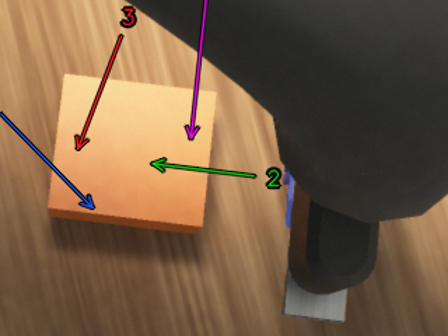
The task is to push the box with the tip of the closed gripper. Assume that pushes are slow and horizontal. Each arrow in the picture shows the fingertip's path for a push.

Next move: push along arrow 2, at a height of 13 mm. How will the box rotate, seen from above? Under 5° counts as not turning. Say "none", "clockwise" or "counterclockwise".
none
